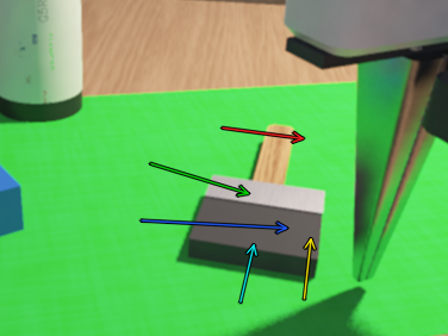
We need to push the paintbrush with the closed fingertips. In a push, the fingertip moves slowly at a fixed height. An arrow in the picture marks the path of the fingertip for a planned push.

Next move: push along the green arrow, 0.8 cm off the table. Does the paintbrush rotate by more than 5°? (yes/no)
no
